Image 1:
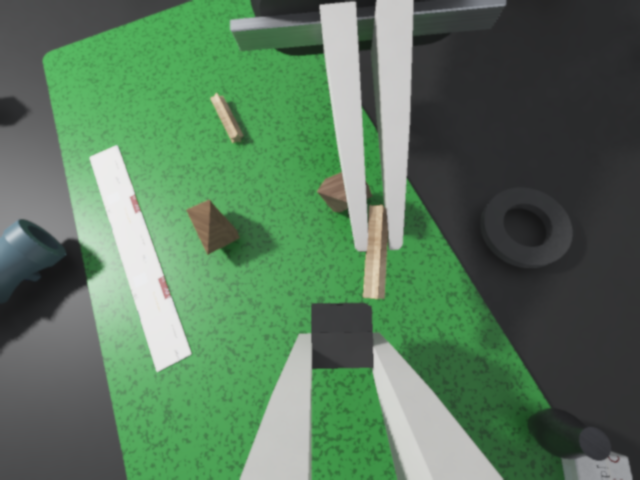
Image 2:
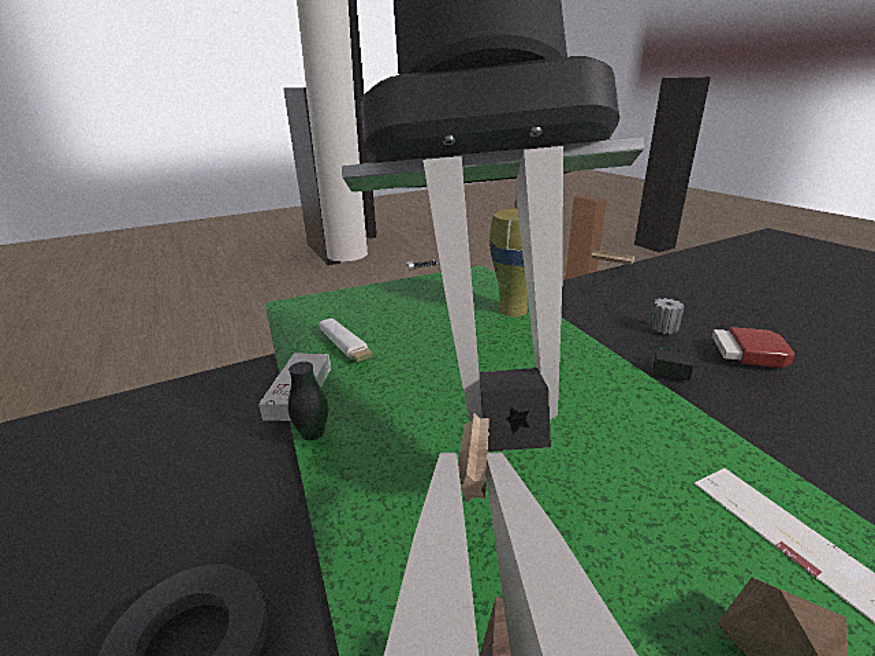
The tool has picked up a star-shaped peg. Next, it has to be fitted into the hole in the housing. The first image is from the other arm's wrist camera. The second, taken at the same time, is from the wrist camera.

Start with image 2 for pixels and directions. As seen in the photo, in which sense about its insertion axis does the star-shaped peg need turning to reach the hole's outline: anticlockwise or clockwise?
anticlockwise
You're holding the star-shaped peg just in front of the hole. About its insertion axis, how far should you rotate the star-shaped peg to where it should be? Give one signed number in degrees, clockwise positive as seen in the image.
-5°
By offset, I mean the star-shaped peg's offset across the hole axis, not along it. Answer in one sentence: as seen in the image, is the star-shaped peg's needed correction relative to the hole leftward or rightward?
Its needed correction is rightward.
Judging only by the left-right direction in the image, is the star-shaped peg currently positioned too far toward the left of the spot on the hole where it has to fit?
Yes
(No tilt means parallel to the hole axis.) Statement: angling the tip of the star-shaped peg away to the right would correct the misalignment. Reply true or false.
false
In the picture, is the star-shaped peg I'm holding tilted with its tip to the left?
No
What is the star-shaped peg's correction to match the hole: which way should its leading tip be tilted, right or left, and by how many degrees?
Left, 6 degrees
